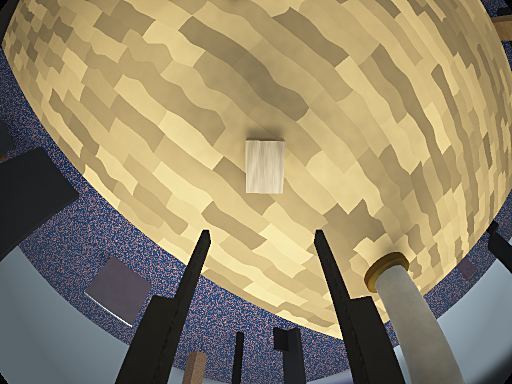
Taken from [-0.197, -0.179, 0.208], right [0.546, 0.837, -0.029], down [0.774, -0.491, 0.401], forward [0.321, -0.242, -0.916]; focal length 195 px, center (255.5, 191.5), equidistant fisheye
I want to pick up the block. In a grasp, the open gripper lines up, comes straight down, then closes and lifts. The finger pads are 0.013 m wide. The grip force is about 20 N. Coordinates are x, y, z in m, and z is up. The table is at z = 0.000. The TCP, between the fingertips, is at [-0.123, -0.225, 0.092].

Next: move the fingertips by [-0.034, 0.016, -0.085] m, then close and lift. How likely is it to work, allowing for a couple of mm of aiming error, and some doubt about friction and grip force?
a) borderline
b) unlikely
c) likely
c

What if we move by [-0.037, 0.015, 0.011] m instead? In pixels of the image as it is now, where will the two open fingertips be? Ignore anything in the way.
[188, 195] and [316, 195]

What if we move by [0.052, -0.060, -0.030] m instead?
[206, 273] and [277, 275]

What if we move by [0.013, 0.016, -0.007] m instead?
[237, 234] and [335, 232]

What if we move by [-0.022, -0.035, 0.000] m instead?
[162, 233] and [260, 237]
